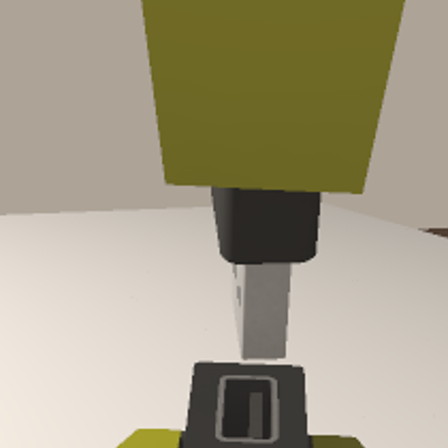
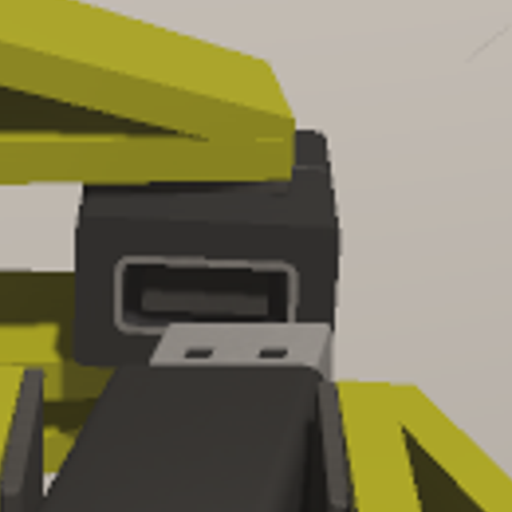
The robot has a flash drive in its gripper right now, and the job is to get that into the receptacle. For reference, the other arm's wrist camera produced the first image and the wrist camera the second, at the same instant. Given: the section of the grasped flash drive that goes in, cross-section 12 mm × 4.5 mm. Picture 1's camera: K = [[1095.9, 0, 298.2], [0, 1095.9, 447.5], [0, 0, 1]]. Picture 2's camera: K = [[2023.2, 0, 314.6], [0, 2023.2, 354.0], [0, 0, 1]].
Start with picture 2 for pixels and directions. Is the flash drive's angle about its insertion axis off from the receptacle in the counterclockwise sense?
Yes.
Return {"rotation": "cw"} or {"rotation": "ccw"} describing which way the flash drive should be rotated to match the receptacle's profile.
{"rotation": "cw"}
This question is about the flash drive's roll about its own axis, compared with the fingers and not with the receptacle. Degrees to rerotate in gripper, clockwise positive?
+7°
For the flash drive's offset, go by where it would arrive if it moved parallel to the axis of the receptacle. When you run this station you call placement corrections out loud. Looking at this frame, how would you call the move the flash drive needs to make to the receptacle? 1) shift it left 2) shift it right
1
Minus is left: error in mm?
3.4 mm
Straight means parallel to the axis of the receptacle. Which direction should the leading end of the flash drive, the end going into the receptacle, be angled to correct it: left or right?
left
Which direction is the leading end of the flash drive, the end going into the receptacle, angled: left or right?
right
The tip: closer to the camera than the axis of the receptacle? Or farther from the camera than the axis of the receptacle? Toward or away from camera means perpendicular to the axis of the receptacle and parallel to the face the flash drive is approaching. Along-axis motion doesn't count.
farther
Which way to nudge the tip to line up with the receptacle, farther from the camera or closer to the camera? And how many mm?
closer, 0.9 mm
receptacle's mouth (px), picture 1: [247, 407]
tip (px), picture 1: [257, 325]
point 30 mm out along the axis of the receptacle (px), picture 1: [258, 122]
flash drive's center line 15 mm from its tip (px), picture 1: [262, 197]
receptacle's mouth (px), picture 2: [205, 297]
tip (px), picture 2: [251, 350]
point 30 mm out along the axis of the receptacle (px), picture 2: [202, 483]
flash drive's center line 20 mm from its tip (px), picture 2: [199, 475]
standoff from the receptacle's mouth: 8.0 mm
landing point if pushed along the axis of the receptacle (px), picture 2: [250, 308]
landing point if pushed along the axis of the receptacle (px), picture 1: [254, 392]
